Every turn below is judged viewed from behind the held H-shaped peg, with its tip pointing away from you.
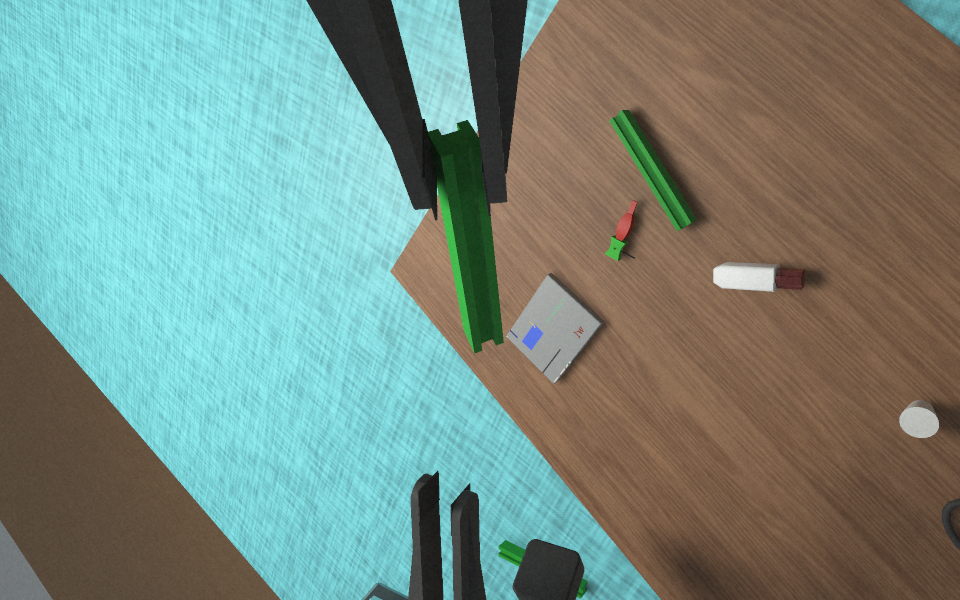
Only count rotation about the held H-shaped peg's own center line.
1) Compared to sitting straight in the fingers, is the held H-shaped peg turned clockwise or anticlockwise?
Anticlockwise
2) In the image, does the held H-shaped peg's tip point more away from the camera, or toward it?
Away
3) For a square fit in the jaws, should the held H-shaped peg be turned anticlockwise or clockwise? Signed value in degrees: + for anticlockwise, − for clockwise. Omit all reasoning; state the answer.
-20
